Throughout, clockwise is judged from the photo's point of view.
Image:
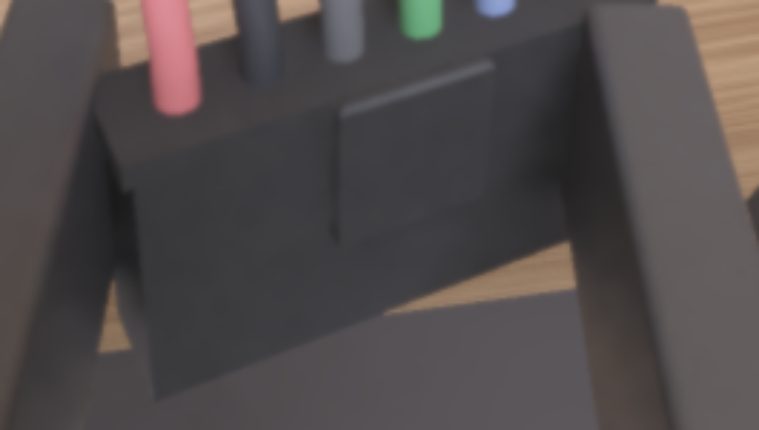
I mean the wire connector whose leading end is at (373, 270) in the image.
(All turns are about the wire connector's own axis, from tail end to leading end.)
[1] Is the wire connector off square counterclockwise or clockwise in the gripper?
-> counterclockwise
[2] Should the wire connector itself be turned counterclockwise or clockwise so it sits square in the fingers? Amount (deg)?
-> 26.2° clockwise
